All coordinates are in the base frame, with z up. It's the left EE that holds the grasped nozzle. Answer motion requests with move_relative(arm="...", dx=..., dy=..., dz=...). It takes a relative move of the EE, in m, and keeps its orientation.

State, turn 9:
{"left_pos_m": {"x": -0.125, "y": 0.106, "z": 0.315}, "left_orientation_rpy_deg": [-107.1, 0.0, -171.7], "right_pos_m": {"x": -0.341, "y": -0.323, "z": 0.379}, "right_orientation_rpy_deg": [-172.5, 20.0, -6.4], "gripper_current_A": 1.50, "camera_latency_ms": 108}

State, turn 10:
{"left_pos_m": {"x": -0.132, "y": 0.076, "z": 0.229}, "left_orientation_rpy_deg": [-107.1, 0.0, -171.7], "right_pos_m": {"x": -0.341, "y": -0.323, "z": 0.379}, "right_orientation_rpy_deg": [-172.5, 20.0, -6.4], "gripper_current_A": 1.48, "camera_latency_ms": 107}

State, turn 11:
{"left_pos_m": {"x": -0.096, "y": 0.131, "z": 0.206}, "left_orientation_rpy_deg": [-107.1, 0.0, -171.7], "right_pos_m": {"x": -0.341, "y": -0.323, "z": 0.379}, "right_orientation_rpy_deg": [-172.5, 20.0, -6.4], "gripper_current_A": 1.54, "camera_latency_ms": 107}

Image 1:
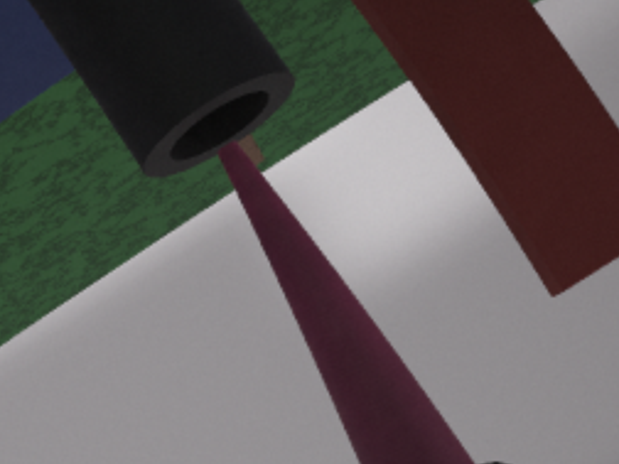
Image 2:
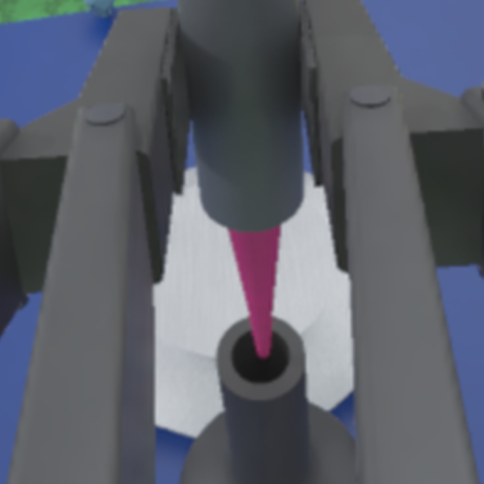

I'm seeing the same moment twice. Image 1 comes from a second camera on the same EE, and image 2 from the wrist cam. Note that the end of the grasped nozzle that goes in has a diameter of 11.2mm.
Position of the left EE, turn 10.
{"x": -0.132, "y": 0.076, "z": 0.229}
